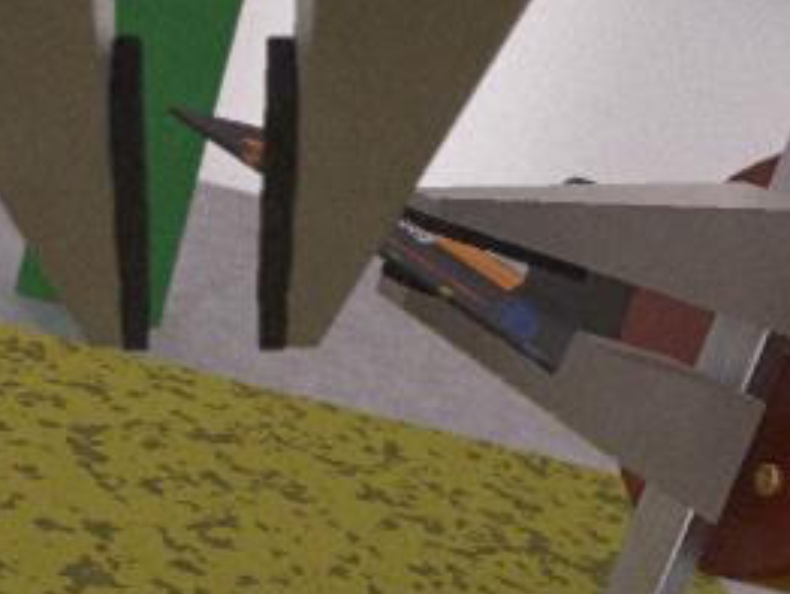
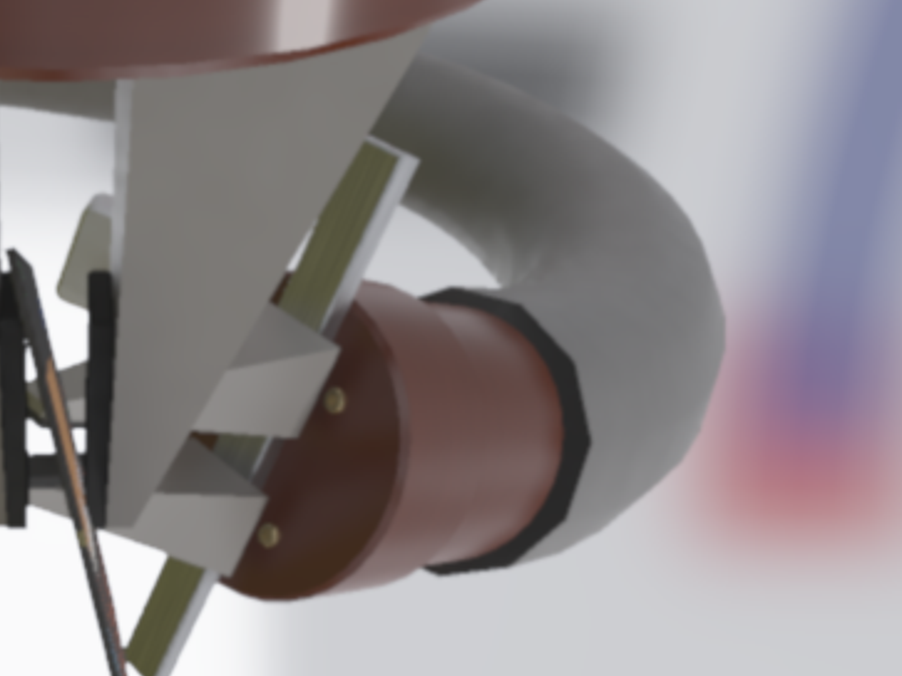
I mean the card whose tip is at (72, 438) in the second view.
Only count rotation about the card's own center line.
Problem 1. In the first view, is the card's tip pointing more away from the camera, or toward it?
Toward
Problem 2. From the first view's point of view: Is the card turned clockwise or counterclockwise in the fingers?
Clockwise
